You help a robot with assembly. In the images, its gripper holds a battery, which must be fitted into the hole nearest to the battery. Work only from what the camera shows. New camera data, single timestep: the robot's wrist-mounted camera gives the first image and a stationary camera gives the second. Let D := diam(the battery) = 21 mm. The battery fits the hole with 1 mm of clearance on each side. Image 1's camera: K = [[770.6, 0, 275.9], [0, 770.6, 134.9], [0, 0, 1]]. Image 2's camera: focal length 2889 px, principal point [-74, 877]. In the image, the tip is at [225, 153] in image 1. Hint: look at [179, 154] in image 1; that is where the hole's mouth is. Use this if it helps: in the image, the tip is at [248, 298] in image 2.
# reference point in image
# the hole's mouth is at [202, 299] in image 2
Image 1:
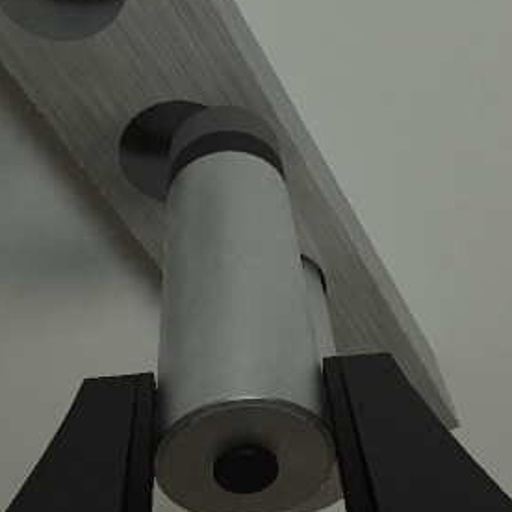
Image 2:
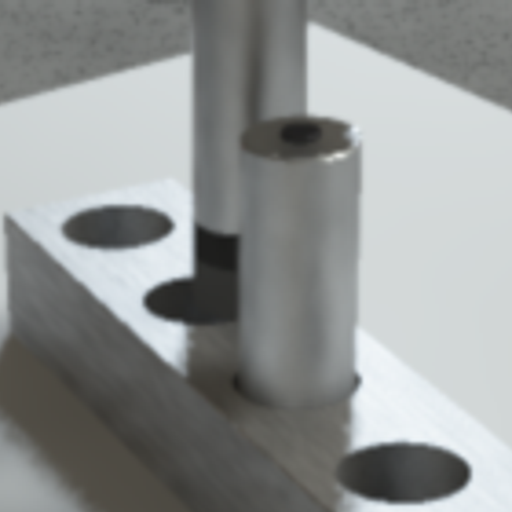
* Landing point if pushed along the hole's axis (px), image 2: [248, 299]
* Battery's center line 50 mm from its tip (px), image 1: [237, 338]
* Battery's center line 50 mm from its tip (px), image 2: [249, 41]
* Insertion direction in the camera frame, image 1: [-0.09, -0.48, 0.87]
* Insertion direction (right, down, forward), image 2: [0.06, 0.81, 0.58]
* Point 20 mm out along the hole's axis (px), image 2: [201, 200]
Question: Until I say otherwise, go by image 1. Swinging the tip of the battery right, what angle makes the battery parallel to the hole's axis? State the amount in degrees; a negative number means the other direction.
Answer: 0
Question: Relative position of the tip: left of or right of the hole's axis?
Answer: Right
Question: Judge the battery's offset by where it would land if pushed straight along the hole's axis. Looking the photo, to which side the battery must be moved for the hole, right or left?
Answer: Left
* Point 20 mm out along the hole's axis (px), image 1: [177, 214]
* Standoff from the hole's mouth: 0.0002 m
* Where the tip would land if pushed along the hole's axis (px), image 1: [224, 152]
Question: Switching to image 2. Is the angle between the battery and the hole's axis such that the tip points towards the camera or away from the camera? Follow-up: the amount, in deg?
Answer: 0°
